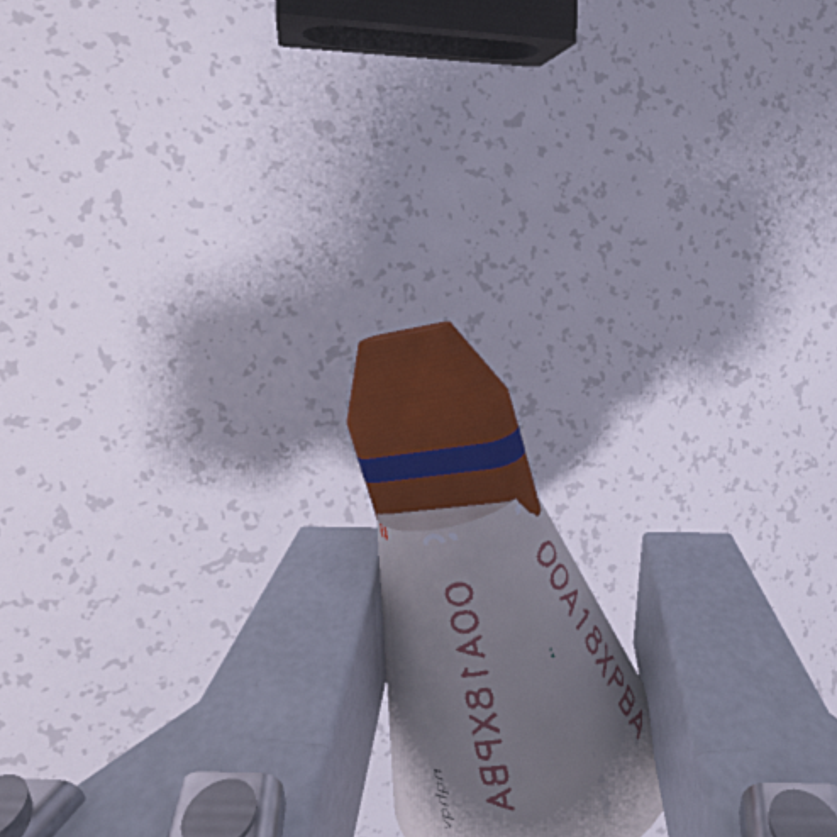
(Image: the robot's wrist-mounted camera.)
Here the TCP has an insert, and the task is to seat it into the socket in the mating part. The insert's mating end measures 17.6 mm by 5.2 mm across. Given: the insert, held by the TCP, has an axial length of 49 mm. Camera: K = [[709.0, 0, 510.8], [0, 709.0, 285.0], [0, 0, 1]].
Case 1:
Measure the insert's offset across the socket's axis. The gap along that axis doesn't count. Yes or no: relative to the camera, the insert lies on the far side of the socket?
Yes
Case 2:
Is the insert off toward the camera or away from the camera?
away from the camera
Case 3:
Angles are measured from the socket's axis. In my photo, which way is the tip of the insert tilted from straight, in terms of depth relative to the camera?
Toward the camera
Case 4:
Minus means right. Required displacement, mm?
-2 mm
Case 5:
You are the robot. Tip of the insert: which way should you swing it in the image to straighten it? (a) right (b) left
a
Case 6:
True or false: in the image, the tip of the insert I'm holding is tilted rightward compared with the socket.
False
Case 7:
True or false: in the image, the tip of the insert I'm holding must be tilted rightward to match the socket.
True
